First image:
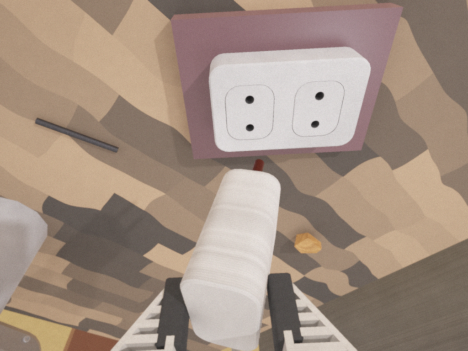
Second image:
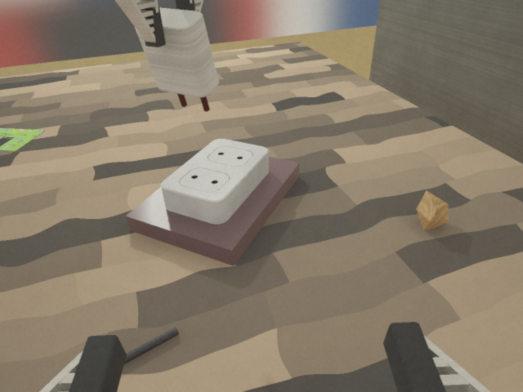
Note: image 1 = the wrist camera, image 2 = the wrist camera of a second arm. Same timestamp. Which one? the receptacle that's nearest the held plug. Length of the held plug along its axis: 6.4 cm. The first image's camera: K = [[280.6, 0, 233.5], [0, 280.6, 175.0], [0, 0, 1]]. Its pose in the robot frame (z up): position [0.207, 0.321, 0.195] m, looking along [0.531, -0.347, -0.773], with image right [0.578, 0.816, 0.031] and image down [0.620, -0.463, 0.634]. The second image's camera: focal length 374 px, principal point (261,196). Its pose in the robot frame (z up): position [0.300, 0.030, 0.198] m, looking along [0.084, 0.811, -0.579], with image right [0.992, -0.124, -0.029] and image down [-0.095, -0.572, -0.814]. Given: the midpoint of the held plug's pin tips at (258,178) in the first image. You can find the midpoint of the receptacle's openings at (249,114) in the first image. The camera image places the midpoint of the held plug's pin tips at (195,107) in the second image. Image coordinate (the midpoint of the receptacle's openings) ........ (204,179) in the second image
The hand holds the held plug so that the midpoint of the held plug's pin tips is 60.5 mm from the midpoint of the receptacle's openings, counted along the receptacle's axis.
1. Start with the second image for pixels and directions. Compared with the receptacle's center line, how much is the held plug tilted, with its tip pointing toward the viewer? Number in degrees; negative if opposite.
-13
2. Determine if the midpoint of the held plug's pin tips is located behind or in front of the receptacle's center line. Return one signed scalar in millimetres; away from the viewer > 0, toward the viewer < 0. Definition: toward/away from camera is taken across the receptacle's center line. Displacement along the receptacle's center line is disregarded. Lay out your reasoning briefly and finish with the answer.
The second image: tip at (195,107), receptacle at (204,179)
The first image: tip at (258,178), receptacle at (249,114)
Let g be the gap along the axis, d the offset away from the second image's camera, and s the offset to the right in the second image
s ≈ 0.8 mm
In the second image it looks 50.7 mm out along the axis: 0.85 g + 0.53 d = 50.7
In the first image it looks -0.5 mm across the axis (right is positive): 0.87 d + 0.49 s = -0.5
Solving: g = 60.3 mm, d = -1.0 mm
So: -1.0
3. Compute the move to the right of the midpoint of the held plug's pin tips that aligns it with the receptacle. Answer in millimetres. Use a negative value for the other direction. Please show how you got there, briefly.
Tip at (195,107), receptacle at (204,179)
Gap along the axis ≈ 60.5 mm
Pushed straight in, it lands at (205,180)
Its miss has a component of 1.1 px to the right
Scale that way ≈ 1.27 px/mm
Offset = 1.1 / 1.27 = 0.9 mm
So: -0.9
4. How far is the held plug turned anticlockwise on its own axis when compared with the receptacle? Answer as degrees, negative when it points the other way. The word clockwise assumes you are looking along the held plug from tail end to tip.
-1
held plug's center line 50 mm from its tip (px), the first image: (232,278)
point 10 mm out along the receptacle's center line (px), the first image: (251,122)
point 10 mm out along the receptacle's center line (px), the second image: (202,168)
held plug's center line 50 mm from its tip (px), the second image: (174,40)
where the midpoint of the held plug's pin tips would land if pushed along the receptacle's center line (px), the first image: (249,116)
